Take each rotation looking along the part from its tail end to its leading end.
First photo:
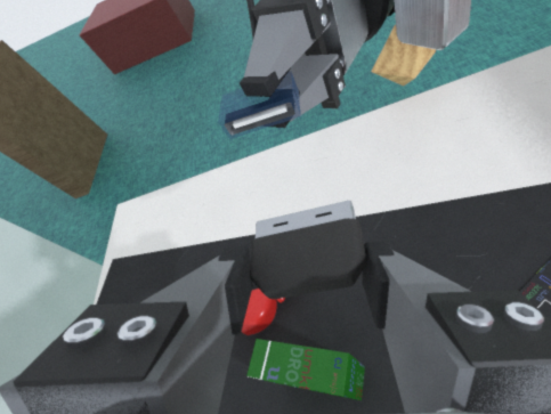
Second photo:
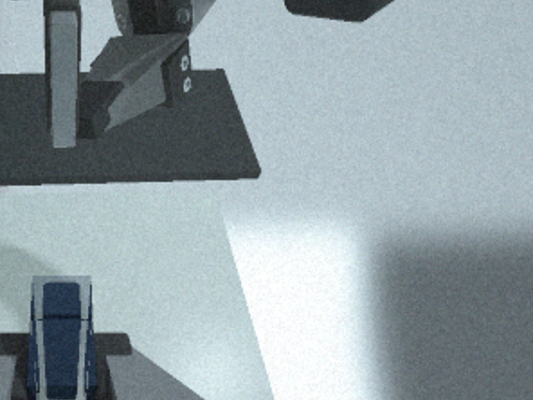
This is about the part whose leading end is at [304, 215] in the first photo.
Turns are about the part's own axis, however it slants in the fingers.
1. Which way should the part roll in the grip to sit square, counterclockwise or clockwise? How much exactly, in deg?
clockwise, 17 degrees

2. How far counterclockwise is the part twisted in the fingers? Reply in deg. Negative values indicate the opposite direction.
17
